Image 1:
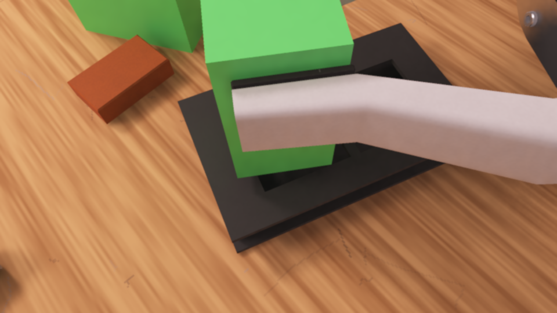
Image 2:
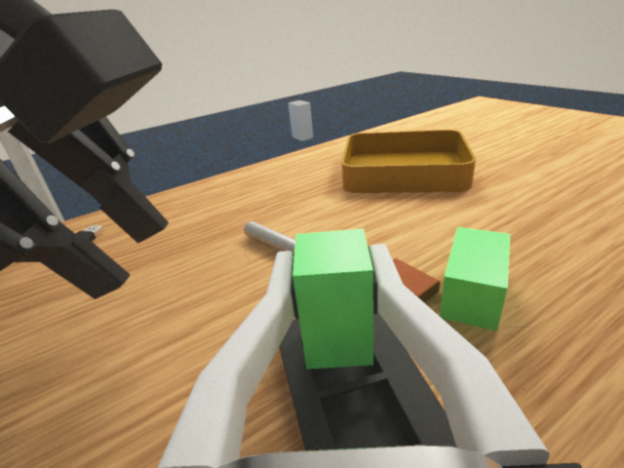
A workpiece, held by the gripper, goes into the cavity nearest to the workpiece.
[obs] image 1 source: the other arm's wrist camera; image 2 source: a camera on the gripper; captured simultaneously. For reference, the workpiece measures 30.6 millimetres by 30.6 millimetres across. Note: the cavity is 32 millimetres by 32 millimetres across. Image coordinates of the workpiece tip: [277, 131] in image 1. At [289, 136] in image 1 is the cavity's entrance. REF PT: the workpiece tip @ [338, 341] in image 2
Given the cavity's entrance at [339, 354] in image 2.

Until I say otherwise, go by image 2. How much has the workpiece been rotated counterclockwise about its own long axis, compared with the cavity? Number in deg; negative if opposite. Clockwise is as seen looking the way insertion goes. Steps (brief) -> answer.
Across its tip, its midline runs from [307, 343] to [369, 339]
Matched to the cavity, that would run from [308, 349] to [367, 333]
So it's rolled about 15° clockwise
=> -15
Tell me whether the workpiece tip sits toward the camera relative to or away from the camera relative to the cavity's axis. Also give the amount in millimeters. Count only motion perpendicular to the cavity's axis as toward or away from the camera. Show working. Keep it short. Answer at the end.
Image 2: tip at [338, 341], cavity at [339, 354]
Image 1: tip at [277, 131], cavity at [289, 136]
Let g be the gap along the axis, d the offset away from image 2's camera, and s the offset to the right in image 2
s ≈ -0.4 mm
In image 2 it looks 6.4 mm out along the axis: 0.65 g + 0.76 d = 6.4
In image 1 it looks -3.9 mm across the axis (right is positive): -0.99 d - 0.15 s = -3.9
Solving: g = 5.2 mm, d = 4.0 mm
=> 4.0 mm away
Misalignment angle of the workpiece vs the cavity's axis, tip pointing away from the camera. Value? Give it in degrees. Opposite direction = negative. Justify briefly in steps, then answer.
If it were straight, the workpiece would be seen about 42° from end-on
It's seen about 42° from end-on
Its top leans 42 - 42 = 0°
=> 0
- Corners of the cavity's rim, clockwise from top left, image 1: [231, 118], [310, 89], [351, 156], [264, 192]
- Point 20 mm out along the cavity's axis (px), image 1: [288, 103]
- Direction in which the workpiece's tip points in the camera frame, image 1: [0.02, 0.48, 0.88]
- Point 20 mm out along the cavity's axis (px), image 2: [337, 325]
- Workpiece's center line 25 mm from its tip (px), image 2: [335, 303]
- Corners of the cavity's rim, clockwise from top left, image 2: [300, 339], [358, 324], [383, 371], [317, 391]
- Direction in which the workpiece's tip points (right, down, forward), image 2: [0.09, 0.85, 0.52]
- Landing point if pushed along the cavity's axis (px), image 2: [338, 348]
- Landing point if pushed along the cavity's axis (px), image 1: [278, 139]
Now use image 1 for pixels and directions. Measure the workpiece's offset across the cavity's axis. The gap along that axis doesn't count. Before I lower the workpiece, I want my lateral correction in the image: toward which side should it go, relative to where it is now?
The right.
